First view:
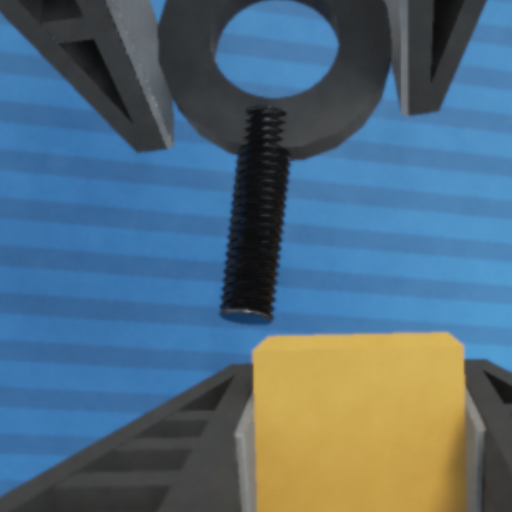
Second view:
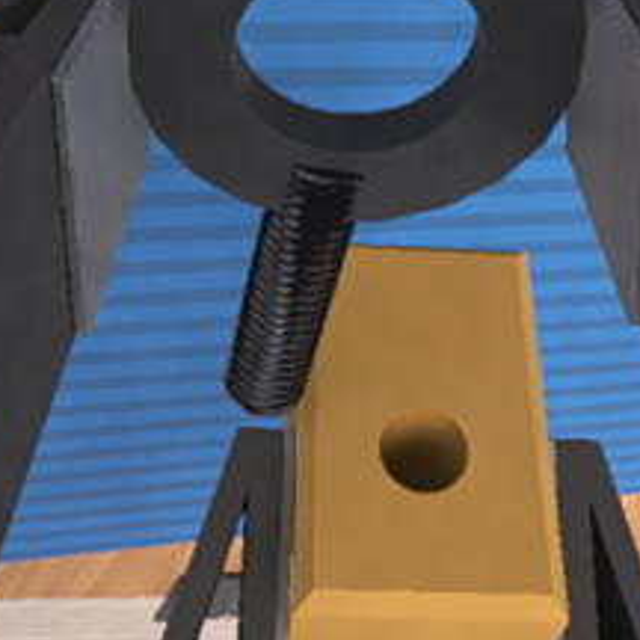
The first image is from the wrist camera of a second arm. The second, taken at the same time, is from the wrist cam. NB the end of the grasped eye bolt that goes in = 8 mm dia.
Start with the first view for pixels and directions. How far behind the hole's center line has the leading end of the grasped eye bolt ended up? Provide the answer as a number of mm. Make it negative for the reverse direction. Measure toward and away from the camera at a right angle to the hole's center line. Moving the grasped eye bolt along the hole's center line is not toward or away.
6
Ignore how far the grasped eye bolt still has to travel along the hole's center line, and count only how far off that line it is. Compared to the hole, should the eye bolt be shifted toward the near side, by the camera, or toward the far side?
Toward the near side, 6 mm.
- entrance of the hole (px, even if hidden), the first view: [355, 337]
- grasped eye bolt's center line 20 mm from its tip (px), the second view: [303, 237]
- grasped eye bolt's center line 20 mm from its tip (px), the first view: [261, 185]
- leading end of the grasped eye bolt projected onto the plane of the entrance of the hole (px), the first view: [246, 340]
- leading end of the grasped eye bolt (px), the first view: [246, 319]
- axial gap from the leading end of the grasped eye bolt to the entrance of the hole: 3 mm
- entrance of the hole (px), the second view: [423, 449]
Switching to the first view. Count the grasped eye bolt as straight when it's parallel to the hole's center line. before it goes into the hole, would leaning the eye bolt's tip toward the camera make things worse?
yes
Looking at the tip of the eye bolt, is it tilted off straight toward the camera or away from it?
Toward
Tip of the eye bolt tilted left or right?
Left
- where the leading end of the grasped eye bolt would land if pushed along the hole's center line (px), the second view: [262, 399]
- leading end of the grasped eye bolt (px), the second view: [263, 384]
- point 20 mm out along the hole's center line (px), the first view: [352, 188]
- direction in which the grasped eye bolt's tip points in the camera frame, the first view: [-0.09, 0.99, -0.14]
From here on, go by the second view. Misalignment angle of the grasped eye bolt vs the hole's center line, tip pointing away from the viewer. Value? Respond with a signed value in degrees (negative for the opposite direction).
-11
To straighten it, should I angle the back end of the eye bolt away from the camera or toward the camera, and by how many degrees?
Toward the camera, 11 degrees
